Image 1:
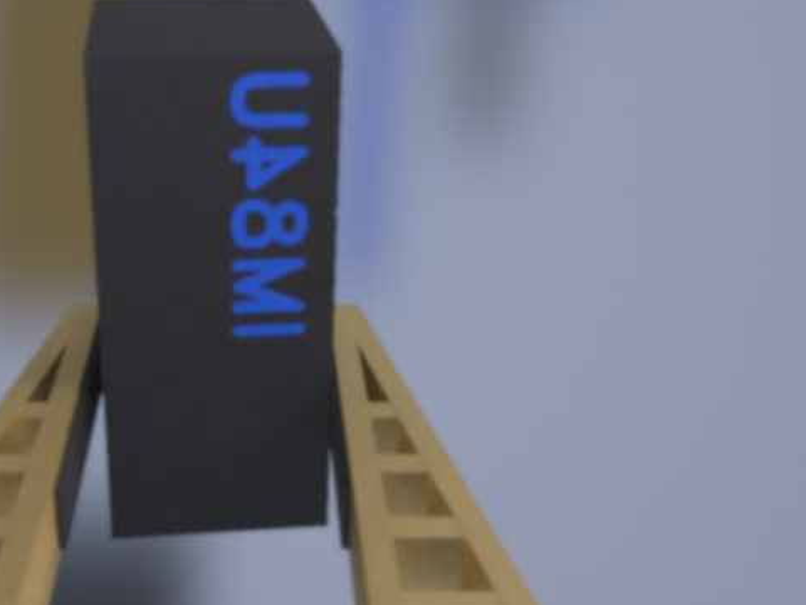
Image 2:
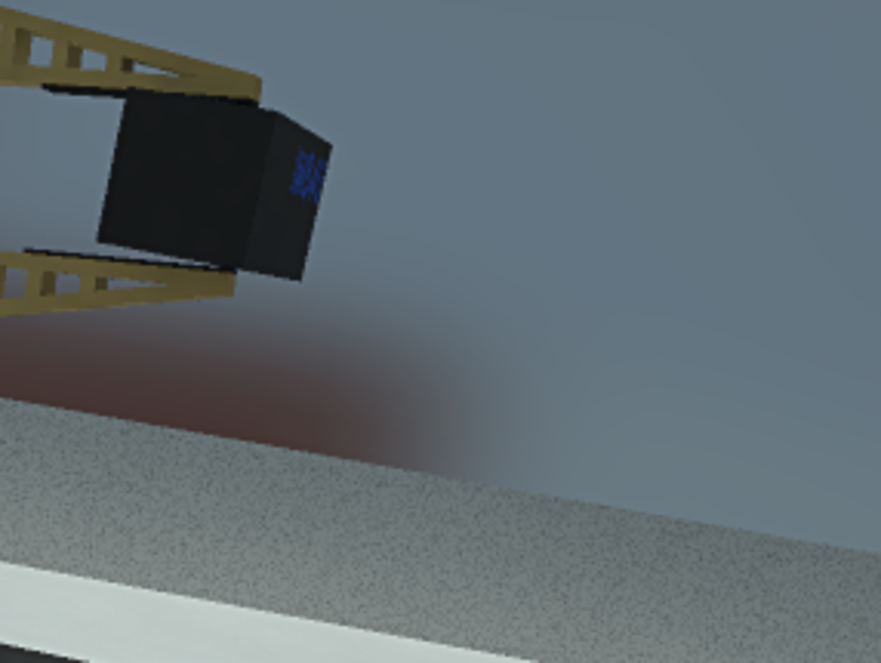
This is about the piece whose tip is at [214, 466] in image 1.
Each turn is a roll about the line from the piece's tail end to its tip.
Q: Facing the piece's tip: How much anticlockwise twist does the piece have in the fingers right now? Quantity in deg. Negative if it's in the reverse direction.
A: -5
